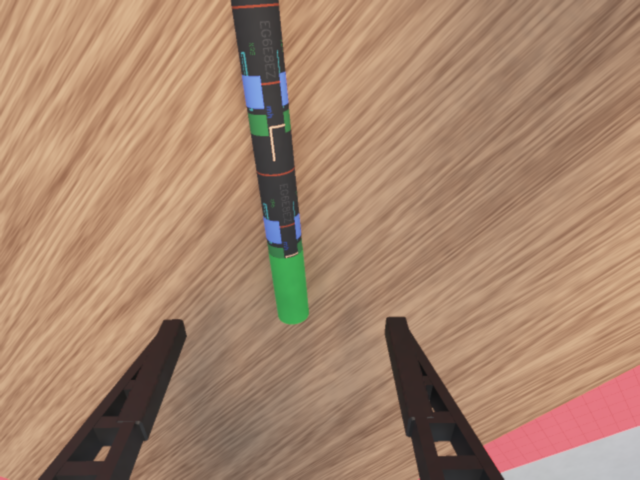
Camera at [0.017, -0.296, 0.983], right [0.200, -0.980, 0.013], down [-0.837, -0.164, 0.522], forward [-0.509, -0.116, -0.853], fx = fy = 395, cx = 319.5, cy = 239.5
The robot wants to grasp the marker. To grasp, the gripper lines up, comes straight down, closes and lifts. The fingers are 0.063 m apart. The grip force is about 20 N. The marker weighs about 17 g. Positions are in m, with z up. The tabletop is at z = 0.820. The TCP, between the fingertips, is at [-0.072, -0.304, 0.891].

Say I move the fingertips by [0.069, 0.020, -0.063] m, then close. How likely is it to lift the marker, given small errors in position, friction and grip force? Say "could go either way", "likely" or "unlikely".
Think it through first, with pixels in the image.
Open fingertips: [183, 54] and [359, 53]
Their height above the table: 0.007 m
Way in: clear.
The fingers overlap it by 0.009 m from their tips.
Width at the pads: 0.015 m
Once gripped, the pads press on it head-on.
Weight: about 17 g
Center of mass: [278, 190], 0.053 m horizontally from the middle of where it's gripped
The pads can hold that.
Answer: likely

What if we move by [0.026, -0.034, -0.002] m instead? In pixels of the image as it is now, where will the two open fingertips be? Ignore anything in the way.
[304, 275] and [516, 273]

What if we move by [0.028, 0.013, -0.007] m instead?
[150, 235] and [366, 233]

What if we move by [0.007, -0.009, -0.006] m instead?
[219, 301] and [414, 299]

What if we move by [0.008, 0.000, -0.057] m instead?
[222, 219] and [369, 218]

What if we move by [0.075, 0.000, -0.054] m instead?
[236, 51] and [423, 50]

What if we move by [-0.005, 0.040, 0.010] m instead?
[33, 345] and [251, 342]

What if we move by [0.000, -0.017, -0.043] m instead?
[255, 258] and [407, 257]
